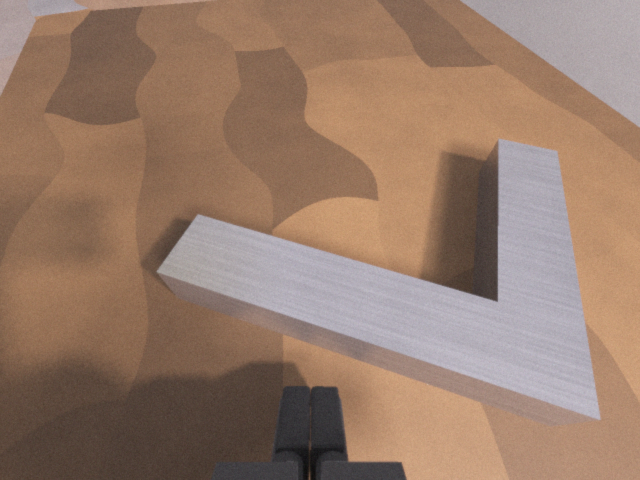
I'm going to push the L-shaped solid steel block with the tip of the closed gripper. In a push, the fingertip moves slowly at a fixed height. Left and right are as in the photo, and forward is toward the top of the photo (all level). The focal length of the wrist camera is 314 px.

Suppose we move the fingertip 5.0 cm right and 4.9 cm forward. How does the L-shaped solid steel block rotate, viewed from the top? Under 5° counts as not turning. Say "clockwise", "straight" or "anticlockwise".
straight
